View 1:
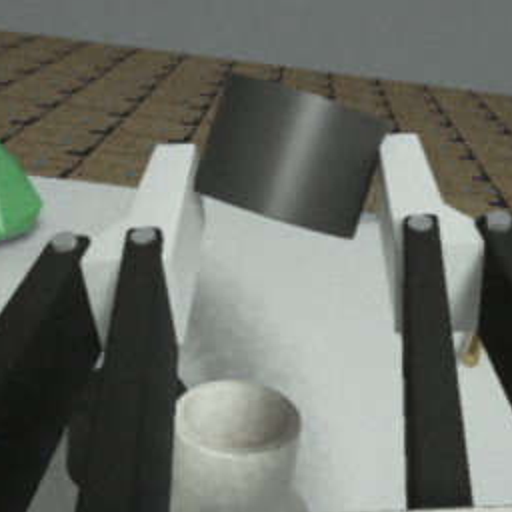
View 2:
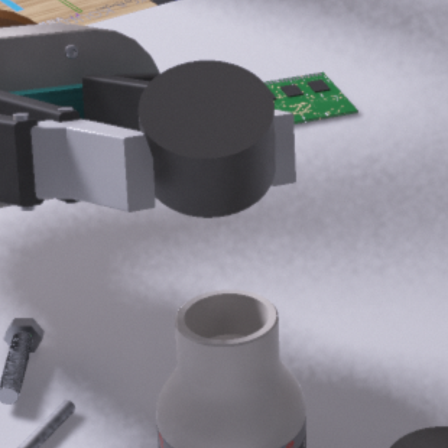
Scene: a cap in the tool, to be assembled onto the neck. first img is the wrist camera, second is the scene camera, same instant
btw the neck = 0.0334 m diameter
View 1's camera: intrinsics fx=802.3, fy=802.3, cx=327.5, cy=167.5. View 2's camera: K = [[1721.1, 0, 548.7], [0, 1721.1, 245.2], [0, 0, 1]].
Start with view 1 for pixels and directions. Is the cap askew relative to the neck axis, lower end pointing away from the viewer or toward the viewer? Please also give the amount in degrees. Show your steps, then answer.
If it were straight, the cap would be seen about 70° from end-on
It's seen about 87° from end-on
Its top leans 87 - 70 = 17° away from the viewer, so its lower end points toward the viewer
Answer: Toward, 17°
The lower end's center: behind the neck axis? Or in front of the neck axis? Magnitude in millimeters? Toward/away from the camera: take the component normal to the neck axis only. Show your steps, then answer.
View 1: lower end at (272, 213), neck at (237, 414)
View 2: lower end at (210, 168), neck at (226, 316)
Let g be the gap along the axis, d the offset away from view 1's camera, and s the offset to the right in view 1
s ≈ 2.8 mm
In view 1 it looks 45.5 mm out along the axis: 0.83 g + 0.56 d = 45.5
In view 2 it looks 45.8 mm out along the axis: 0.83 g - 0.46 d - 0.31 s = 45.8
Solving: g = 55.6 mm, d = -1.1 mm
Answer: In front, 1.1 mm
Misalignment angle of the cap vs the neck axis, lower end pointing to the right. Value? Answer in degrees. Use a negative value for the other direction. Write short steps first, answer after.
Lower end at (272, 213)
20 mm back along its center line: (298, 132)
If it were straight, that would be at (282, 131)
The difference has a component of 16.5 px to the right
At about 4.33 px/mm, that's 16.5 / 4.33 = 3.8 mm
Its top leans asin(3.8 / 20) = 11° that way, so its lower end points to the left
Answer: -11
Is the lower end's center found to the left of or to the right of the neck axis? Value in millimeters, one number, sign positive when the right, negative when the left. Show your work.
Lower end at (272, 213), neck at (237, 414)
Gap along the axis ≈ 55.6 mm
Pushed straight on, it lands at (248, 418)
Its miss has a component of 11.1 px to the right
Scale that way ≈ 3.94 px/mm
Offset = 11.1 / 3.94 = 2.8 mm
Answer: 2.8
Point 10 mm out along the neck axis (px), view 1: (241, 380)
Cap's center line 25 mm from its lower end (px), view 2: (207, 113)
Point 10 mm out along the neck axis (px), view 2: (225, 290)
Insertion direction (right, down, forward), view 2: [-0.06, 0.85, 0.52]
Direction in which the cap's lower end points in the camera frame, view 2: [-0.12, 0.62, 0.78]
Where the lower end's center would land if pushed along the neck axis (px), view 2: (217, 318)
